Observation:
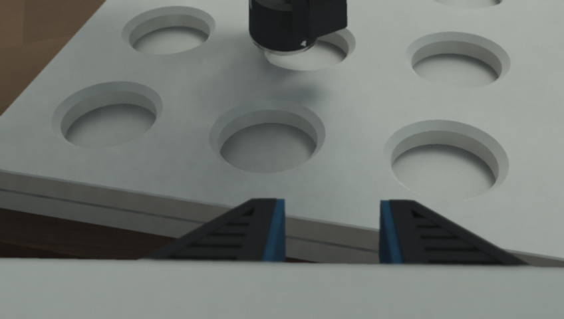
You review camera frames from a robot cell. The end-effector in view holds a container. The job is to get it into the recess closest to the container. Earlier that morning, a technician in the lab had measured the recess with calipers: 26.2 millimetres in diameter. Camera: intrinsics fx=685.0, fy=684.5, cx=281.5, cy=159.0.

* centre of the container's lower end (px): [283, 37]
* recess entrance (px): [306, 42]
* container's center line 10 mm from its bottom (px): [284, 10]
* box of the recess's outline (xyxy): [264, 21, 349, 66]
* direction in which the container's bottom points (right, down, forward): [-0.03, 0.66, 0.75]
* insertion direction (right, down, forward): [0.04, 0.75, 0.66]
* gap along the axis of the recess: 4.4 mm
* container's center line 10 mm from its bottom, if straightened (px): [282, 7]
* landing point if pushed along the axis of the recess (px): [284, 50]
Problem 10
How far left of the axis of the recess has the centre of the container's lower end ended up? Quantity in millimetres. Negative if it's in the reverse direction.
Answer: 6.8
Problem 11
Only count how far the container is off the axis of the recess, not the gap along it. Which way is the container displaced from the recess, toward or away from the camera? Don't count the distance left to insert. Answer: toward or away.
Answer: toward
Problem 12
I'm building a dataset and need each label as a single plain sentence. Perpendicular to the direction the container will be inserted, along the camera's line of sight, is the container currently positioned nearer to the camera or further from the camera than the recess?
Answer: It is positioned nearer to the camera.
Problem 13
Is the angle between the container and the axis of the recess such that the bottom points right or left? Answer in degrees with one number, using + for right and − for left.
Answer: -4
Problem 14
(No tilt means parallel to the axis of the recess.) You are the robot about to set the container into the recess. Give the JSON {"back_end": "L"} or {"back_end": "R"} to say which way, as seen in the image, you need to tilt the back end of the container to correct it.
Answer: {"back_end": "L"}
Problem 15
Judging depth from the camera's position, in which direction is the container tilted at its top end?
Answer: Toward the camera's position
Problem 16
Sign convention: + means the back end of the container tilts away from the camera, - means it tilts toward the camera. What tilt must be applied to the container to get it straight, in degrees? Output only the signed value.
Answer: +7
